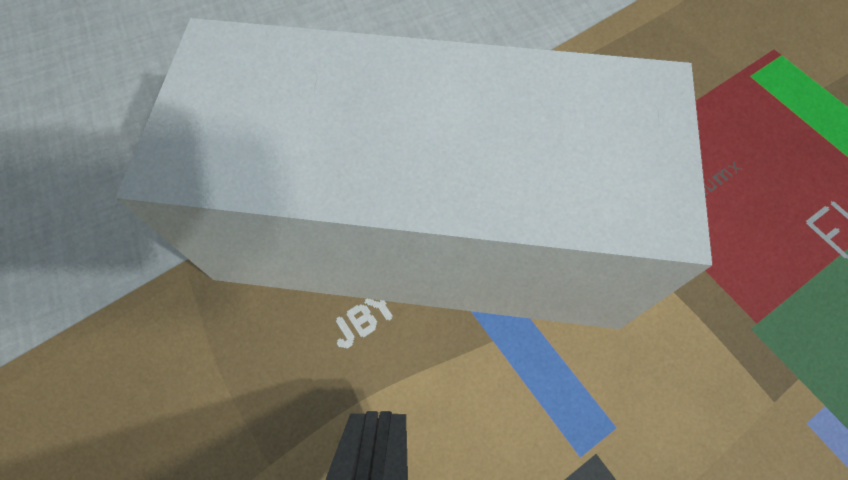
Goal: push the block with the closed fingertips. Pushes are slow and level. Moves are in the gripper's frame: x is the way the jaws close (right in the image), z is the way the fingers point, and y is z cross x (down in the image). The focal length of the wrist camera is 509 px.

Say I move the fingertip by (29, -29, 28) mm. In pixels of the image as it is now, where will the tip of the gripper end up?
(512, 245)

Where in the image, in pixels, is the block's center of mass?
(421, 185)

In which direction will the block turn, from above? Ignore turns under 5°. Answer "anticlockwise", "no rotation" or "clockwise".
anticlockwise
